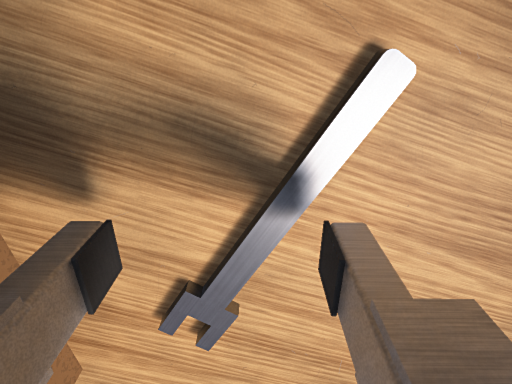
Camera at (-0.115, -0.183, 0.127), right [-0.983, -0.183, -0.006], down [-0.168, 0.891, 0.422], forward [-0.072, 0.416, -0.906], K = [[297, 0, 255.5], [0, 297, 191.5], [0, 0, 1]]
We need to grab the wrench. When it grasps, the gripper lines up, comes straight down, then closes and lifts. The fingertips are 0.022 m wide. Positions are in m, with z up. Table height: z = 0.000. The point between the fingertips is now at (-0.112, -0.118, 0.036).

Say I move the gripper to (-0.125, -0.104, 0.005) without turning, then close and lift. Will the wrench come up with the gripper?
Yes
